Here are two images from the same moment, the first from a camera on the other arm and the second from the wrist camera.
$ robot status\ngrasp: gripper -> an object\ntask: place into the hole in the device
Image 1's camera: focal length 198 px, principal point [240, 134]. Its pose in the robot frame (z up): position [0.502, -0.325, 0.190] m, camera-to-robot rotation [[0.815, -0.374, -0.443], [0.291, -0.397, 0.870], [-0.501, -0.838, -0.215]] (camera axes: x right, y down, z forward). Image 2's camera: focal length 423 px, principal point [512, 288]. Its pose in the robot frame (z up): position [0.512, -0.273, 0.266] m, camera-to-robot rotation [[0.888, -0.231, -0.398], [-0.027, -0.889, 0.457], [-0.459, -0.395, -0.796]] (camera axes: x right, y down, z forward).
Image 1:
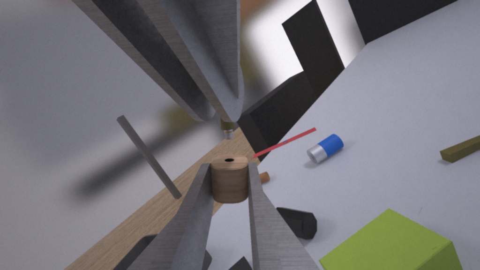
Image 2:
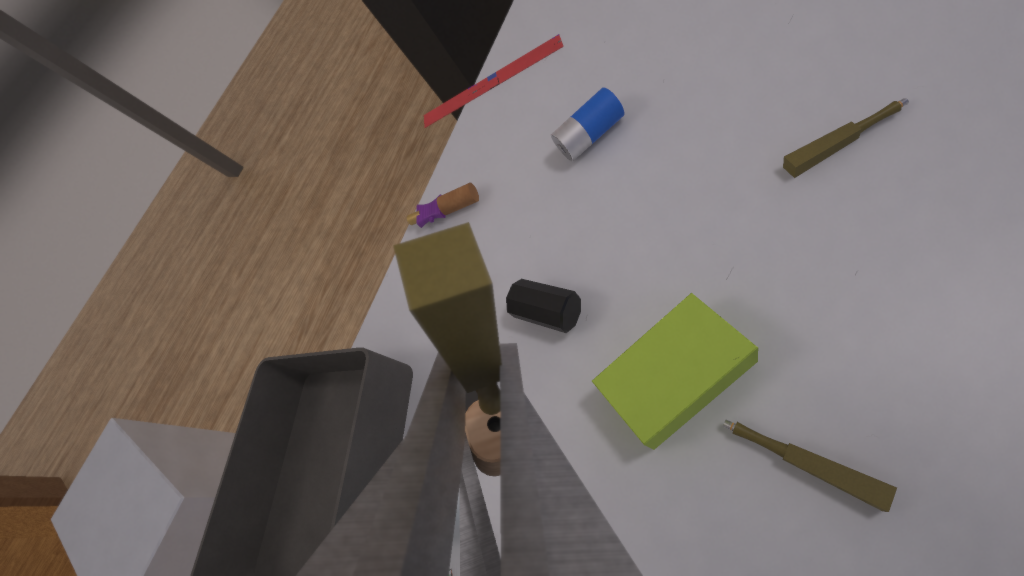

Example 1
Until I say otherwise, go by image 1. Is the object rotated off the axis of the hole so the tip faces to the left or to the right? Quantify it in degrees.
5 deg right

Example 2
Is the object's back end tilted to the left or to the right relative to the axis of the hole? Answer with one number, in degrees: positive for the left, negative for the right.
5

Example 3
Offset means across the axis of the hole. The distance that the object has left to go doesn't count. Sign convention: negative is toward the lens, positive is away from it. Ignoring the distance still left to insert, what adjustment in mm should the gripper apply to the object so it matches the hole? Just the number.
-1

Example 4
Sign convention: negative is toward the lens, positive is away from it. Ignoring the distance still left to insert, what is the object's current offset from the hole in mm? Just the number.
1

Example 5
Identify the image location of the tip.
[229, 138]

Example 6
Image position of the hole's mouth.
[229, 160]

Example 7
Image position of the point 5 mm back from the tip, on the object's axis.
[227, 127]

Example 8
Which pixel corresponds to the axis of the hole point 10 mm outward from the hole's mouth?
[228, 138]

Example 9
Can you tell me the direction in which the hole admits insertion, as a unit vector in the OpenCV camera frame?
[0.02, 0.97, 0.25]

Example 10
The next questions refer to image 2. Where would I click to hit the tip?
[493, 406]

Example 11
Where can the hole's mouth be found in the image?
[495, 424]

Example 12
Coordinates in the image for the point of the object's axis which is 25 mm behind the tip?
[481, 372]

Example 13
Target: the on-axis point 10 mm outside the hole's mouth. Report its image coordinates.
[493, 410]

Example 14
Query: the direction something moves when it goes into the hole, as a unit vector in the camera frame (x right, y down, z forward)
[0.00, 0.59, 0.81]

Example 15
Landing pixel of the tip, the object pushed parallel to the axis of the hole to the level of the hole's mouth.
[495, 420]

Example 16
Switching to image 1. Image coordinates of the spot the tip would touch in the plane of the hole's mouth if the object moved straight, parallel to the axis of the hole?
[230, 159]
